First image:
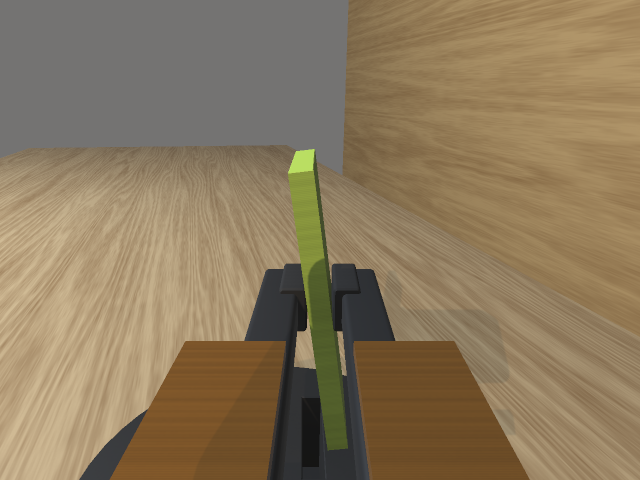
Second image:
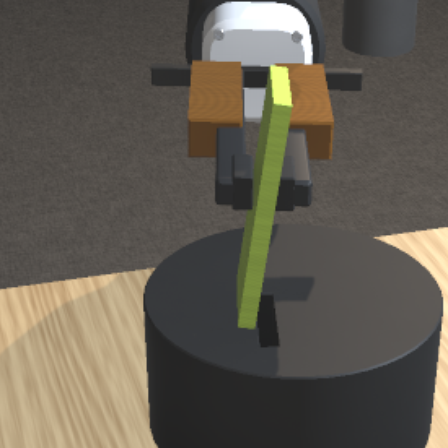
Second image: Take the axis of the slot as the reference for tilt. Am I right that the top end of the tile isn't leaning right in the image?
No
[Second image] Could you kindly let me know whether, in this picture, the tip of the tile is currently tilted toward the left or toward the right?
The tip is tilted toward the left.
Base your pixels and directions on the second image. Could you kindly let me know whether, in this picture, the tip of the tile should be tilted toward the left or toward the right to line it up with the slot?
The tip should be tilted toward the right.
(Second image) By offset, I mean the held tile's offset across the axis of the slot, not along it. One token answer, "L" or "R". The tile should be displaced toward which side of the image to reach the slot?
R
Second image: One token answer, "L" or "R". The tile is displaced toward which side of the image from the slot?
L
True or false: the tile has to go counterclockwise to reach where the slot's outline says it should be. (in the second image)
True.
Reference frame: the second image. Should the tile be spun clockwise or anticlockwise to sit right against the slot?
anticlockwise
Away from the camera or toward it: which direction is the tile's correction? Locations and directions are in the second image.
Away from the camera.
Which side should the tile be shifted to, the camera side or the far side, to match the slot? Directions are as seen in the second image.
The far side, 3 mm.
